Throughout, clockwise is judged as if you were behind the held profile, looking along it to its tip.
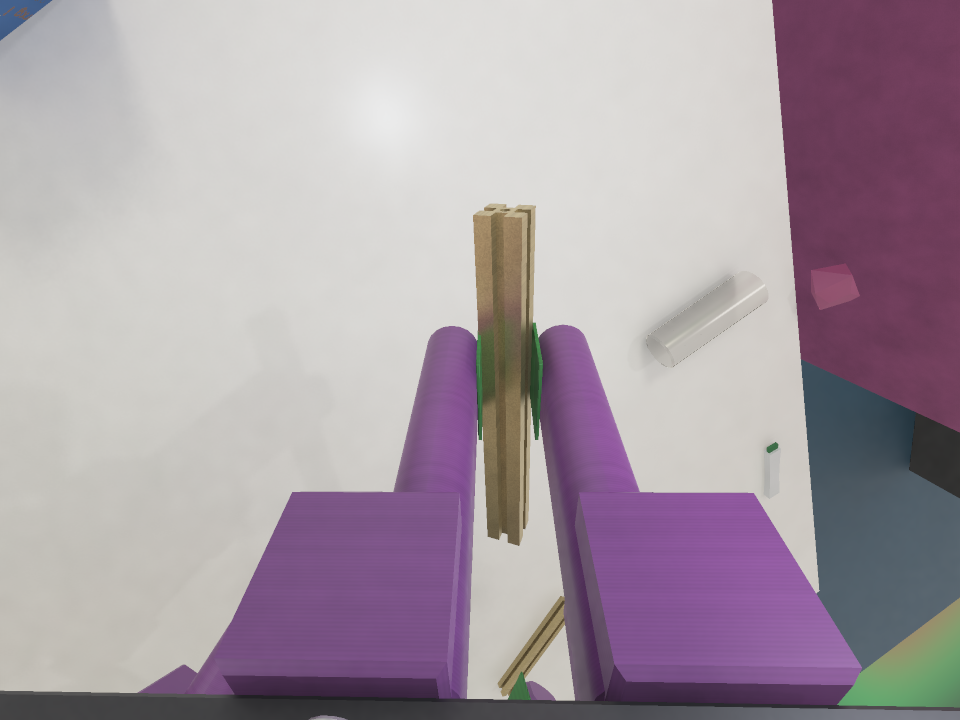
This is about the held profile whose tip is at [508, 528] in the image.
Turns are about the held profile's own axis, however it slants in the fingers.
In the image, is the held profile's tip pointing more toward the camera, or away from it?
Away
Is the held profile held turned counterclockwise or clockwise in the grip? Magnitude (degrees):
Clockwise, 20°
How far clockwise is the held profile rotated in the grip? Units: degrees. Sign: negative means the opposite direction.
20
